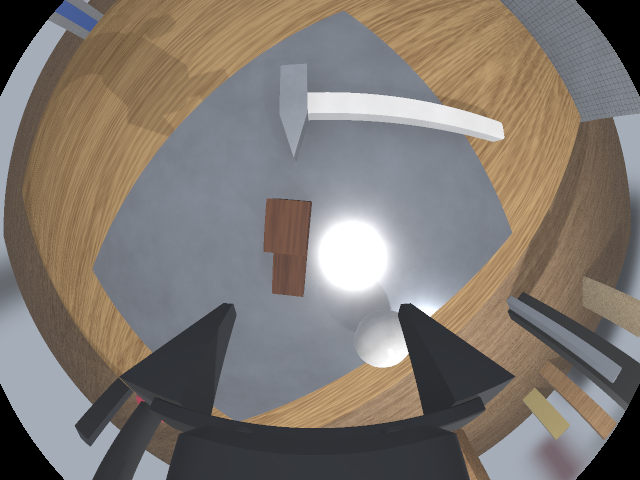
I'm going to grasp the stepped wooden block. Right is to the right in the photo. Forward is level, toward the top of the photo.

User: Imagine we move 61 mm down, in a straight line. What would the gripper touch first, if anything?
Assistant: Nothing
